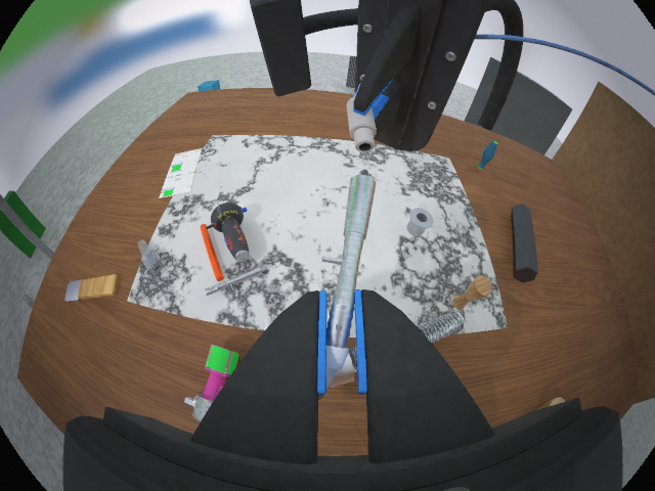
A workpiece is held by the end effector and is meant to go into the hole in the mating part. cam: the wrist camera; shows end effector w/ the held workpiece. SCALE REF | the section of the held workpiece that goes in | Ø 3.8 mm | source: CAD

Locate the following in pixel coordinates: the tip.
[364, 171]
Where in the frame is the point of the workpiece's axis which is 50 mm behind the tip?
[342, 310]
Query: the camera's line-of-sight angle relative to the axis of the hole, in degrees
52 degrees
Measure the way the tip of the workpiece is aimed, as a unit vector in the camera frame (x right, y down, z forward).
[0.18, -0.90, 0.40]
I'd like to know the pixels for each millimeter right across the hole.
2.8
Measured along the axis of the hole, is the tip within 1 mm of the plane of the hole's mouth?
no
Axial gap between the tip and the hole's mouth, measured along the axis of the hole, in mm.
7 mm
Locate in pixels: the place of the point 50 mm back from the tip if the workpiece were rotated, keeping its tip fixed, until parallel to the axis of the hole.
[376, 312]
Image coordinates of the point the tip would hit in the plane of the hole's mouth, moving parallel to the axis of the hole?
[362, 156]
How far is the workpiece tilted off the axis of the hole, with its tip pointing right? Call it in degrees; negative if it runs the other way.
11
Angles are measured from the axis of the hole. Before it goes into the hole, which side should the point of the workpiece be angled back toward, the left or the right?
It should be angled back toward the left.
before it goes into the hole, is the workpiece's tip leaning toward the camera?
no
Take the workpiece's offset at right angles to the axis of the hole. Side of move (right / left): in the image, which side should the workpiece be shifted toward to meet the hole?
Right
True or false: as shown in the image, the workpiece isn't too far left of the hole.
False
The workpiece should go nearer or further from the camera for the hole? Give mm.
Nearer, 6 mm.
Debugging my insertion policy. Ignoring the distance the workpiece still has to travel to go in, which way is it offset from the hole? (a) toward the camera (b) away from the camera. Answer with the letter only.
b
